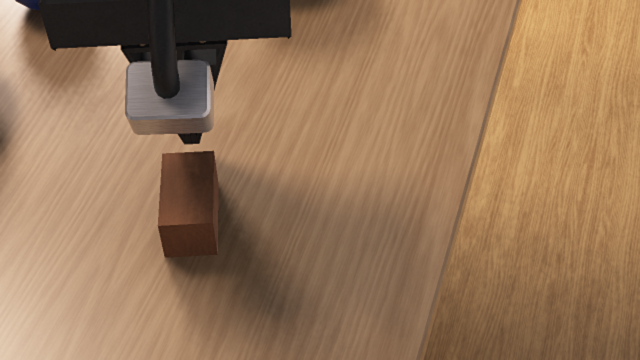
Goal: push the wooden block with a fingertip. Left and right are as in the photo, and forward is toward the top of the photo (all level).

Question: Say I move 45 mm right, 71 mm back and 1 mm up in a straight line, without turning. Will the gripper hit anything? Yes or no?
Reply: Yes
